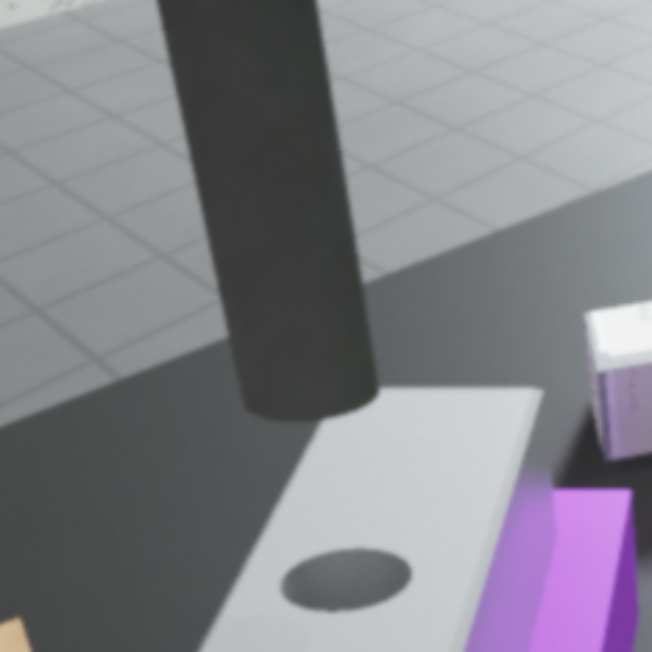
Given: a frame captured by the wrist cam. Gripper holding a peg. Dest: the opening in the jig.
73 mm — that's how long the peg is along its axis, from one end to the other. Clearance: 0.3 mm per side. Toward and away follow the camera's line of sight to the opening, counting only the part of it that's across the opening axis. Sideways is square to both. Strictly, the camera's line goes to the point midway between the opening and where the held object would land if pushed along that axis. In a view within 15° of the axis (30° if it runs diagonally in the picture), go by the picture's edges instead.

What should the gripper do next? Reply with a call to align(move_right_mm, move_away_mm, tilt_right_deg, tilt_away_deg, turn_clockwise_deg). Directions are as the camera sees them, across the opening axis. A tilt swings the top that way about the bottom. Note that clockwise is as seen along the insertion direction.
align(0.0, -0.1, 0, 0, 0)
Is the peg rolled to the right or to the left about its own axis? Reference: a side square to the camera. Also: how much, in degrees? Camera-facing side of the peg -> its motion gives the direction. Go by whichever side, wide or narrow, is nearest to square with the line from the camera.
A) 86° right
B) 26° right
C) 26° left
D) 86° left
C
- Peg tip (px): (312, 394)
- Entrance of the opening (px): (346, 579)
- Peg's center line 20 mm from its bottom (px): (284, 248)
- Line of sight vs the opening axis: 47°
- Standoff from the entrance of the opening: 2.87 cm
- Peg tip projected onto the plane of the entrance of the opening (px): (346, 578)
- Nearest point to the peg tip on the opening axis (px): (311, 394)
